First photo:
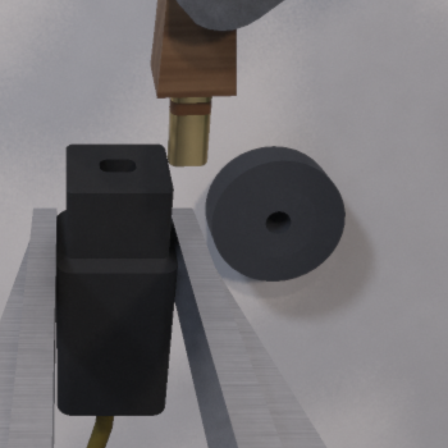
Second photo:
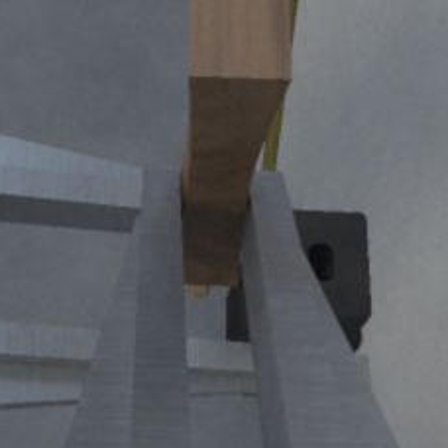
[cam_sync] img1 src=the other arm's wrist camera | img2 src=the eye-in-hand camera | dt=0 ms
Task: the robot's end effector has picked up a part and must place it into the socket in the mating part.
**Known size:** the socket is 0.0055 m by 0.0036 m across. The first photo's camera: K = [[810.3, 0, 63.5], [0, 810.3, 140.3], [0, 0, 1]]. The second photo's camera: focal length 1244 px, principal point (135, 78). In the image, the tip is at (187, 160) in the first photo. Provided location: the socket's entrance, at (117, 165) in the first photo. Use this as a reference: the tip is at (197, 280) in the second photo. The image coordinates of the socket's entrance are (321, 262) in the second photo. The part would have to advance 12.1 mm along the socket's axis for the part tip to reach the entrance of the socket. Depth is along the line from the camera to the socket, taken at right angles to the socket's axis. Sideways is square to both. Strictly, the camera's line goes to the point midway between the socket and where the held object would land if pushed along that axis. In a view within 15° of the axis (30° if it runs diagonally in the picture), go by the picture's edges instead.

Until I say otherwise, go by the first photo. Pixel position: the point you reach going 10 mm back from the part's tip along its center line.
(191, 88)

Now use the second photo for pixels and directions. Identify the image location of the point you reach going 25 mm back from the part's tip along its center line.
(210, 205)

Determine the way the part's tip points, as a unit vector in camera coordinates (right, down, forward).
[-0.01, 0.47, 0.88]

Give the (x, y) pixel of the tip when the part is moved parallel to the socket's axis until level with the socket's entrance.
(189, 306)

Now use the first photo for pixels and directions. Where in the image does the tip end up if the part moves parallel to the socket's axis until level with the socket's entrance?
(180, 239)

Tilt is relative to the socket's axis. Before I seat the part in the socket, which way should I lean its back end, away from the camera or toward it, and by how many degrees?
Away from the camera, by 2 degrees.

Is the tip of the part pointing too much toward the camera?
No

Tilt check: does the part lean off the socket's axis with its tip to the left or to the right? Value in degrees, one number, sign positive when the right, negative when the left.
2

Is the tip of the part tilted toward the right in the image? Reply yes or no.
yes

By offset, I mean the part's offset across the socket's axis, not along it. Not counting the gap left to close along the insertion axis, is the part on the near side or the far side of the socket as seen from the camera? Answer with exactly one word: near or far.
near

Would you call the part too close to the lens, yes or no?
Yes

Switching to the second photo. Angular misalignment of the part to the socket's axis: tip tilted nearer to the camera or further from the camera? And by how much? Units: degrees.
1° nearer
